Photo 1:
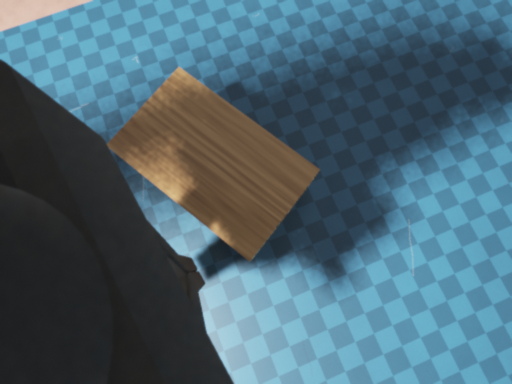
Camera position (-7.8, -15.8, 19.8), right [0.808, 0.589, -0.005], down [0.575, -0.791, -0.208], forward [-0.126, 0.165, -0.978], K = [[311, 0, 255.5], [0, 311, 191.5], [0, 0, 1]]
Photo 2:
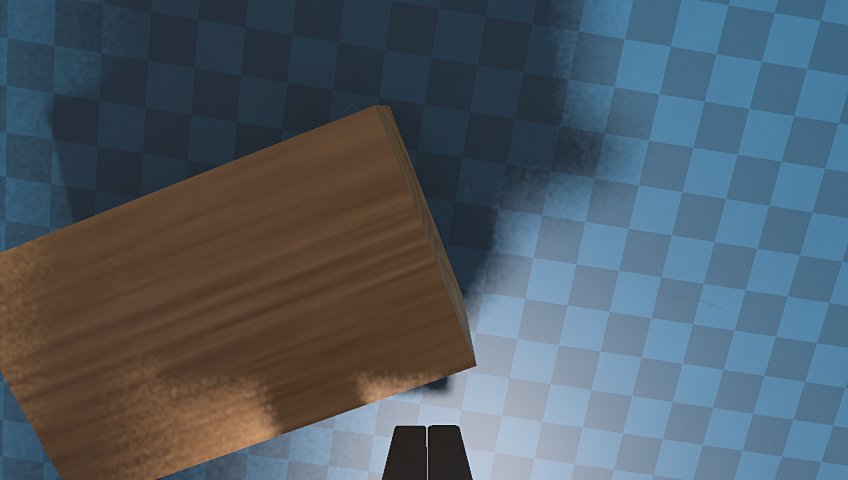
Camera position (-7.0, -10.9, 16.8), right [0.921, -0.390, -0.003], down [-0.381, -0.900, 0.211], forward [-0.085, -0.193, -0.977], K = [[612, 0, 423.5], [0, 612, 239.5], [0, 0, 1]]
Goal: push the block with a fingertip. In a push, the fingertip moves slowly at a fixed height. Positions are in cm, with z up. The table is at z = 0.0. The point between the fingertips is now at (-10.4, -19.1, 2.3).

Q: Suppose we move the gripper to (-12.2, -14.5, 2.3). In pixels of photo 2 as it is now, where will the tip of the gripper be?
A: (288, 327)

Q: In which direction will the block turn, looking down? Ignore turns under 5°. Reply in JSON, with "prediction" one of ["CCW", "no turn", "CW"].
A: {"prediction": "no turn"}
